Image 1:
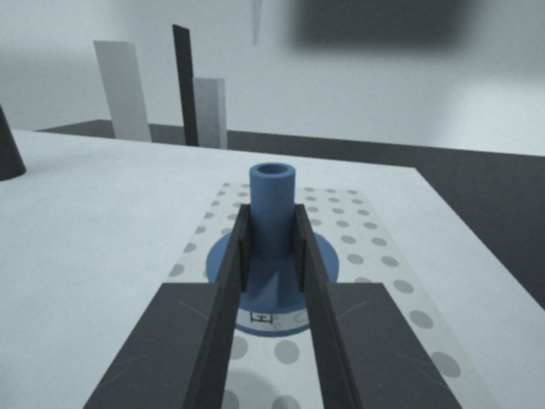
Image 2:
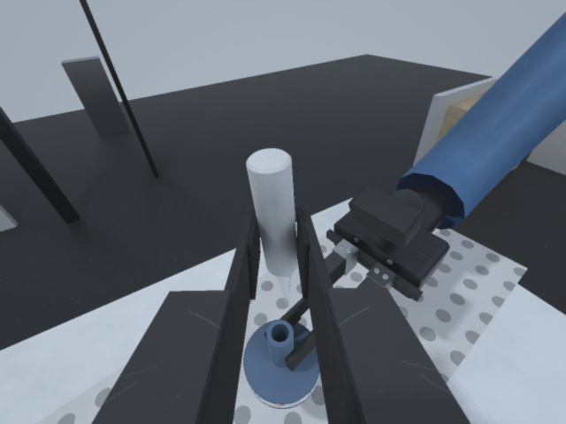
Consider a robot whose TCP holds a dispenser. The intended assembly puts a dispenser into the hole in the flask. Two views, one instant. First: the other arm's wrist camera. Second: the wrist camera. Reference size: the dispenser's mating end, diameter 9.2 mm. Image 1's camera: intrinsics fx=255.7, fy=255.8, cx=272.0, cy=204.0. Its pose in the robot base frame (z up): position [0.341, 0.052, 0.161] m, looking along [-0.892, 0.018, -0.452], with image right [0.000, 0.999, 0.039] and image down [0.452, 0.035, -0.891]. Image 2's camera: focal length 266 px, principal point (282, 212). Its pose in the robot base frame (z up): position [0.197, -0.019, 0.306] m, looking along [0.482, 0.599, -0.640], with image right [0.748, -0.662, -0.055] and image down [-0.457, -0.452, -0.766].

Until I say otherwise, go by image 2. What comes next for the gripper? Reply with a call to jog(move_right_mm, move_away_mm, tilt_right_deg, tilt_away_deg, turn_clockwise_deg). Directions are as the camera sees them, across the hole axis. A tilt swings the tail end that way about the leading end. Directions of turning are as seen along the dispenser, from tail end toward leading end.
jog(-5.8, 2.3, 3, 0, 0)
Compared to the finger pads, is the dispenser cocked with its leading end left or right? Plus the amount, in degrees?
4.6° right
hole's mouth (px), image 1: (272, 169)
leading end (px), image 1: (255, 45)
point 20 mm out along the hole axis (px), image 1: (272, 115)
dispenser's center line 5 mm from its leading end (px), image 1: (255, 25)
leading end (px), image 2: (287, 304)
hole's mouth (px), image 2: (279, 332)
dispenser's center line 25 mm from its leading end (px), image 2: (284, 278)
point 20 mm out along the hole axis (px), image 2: (278, 318)
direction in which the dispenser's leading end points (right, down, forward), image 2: [0.08, 0.74, 0.67]
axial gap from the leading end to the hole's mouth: 41.2 mm
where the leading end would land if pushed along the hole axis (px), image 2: (288, 335)
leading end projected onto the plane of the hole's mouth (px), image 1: (258, 171)
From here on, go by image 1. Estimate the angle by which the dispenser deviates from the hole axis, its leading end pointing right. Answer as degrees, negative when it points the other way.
-1.5
